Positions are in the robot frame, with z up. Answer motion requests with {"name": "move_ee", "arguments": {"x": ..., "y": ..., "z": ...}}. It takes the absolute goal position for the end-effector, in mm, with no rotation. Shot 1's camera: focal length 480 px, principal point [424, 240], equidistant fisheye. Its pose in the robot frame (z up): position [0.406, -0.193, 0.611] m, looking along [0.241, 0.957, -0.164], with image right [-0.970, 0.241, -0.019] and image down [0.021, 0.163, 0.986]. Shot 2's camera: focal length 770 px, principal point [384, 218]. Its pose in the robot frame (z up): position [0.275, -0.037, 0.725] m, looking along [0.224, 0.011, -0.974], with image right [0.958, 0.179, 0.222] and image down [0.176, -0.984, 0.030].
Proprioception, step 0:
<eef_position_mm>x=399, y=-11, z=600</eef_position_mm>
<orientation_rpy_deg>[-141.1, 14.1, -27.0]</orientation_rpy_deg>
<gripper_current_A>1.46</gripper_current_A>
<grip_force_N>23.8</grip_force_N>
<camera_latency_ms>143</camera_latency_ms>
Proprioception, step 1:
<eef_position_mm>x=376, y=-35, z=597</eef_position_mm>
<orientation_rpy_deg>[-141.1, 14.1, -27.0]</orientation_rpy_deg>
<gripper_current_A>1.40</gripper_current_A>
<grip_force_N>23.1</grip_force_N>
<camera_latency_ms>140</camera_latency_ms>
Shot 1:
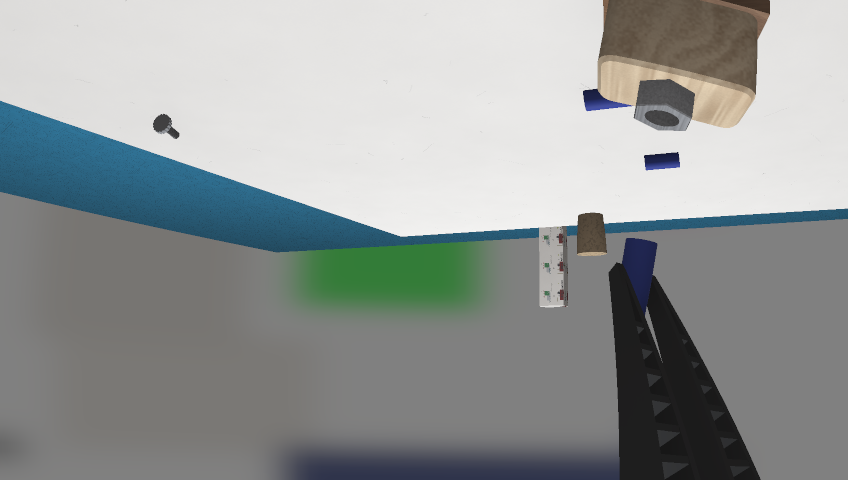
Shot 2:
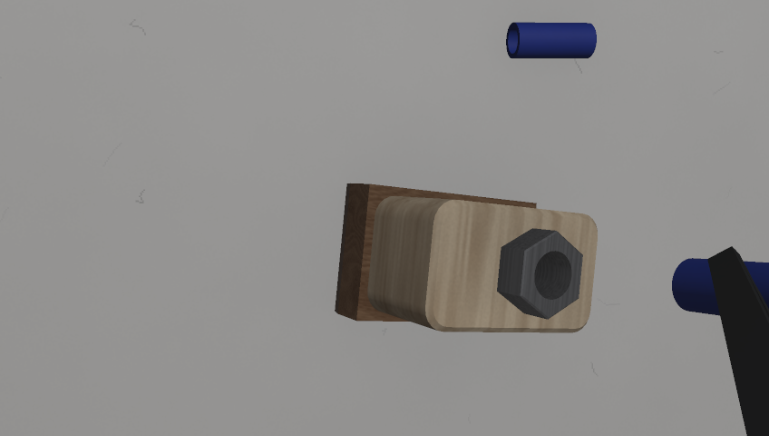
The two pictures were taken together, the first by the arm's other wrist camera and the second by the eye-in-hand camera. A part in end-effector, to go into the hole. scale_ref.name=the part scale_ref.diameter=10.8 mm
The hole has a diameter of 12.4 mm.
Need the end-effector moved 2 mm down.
{"name": "move_ee", "arguments": {"x": 376, "y": -35, "z": 595}}

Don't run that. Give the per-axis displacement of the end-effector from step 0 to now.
x=-23, y=-24, z=-3

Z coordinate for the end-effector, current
597 mm
